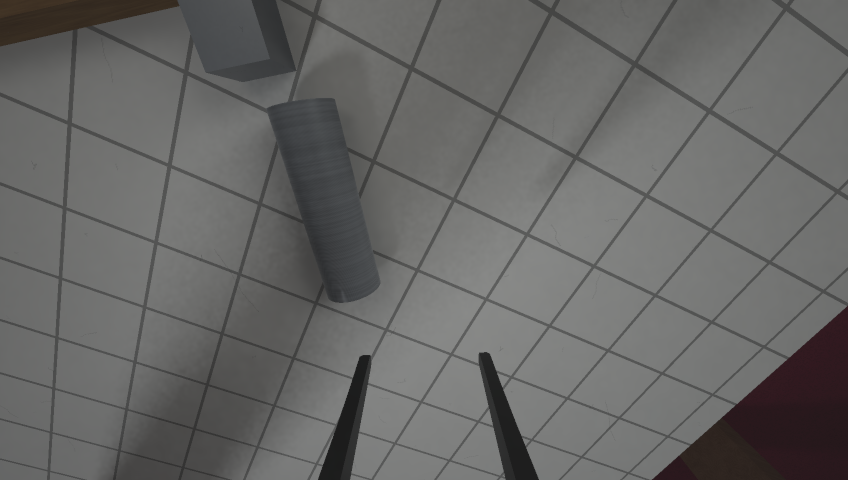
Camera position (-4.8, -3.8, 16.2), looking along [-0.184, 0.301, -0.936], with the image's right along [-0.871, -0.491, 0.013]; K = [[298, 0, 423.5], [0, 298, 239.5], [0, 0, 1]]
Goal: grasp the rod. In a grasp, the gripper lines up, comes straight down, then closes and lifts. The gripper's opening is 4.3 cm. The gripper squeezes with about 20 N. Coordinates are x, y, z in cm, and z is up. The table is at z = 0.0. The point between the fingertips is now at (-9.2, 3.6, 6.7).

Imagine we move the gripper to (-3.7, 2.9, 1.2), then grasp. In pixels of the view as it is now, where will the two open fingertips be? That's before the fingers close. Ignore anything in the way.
(300, 234) and (381, 232)

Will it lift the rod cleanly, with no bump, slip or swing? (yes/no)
yes
